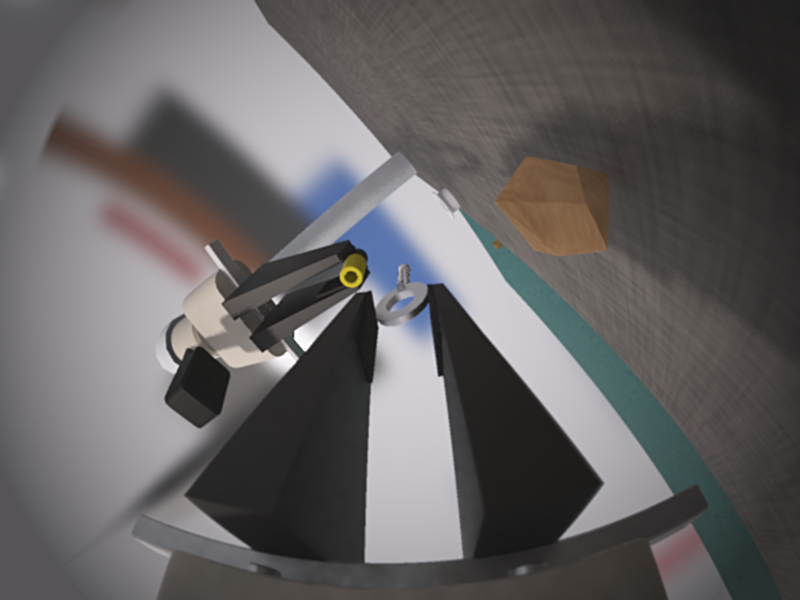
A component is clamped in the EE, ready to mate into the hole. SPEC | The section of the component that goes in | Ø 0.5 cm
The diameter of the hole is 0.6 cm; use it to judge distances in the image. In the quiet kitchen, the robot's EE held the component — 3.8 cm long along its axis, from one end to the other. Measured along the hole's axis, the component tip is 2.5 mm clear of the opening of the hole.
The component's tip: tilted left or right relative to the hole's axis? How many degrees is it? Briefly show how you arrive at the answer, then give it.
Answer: Tip at [404, 268]
30 mm back along its center line: [401, 307]
If it were straight, that would be at [405, 302]
The difference has a component of 2.4 px left
At about 2.86 px/mm, that's 2.4 / 2.86 = 0.8 mm
Its back end leans asin(0.8 / 30) = 2° that way, so its tip points right
=> Right, 2 deg

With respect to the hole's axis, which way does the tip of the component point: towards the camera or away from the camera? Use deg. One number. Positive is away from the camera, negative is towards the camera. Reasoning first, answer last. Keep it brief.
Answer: If it were straight, the component would be seen about 23° from end-on
It's seen about 27° from end-on
Its back end leans 27 - 23 = 4° away from the camera, so its tip points towards the camera
=> -4

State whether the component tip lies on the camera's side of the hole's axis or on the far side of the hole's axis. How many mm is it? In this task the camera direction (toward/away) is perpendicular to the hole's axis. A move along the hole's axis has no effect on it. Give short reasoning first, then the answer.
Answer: Tip at [404, 268], hole at [351, 277]
Gap along the axis ≈ 2.5 mm
Pushed straight in, it lands at [404, 266]
Its miss has a component of 20.0 px towards the camera
Scale that way ≈ 2.06 px/mm
Offset = 20.0 / 2.06 = 9.7 mm
=> Camera's side, 9.7 mm

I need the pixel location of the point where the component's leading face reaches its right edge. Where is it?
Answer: [410, 269]

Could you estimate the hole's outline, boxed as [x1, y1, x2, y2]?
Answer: [344, 271, 357, 283]

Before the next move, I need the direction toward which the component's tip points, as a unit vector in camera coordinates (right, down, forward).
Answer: [0.05, -0.54, 0.84]

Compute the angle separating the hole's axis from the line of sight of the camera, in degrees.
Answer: 26 deg

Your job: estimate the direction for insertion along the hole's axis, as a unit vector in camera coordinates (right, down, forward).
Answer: [0.01, -0.48, 0.88]
